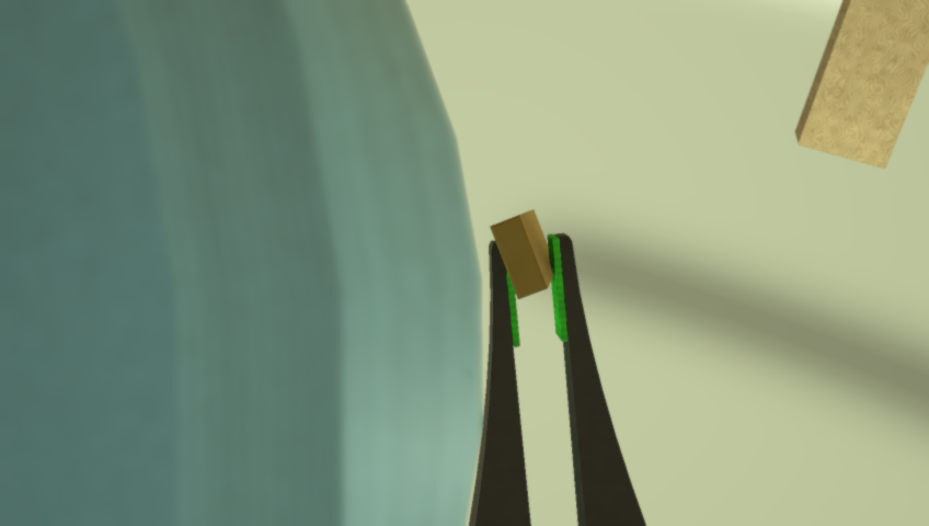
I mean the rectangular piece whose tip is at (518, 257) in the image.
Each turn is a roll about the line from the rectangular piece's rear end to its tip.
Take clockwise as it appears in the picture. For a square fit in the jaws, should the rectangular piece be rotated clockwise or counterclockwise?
Clockwise
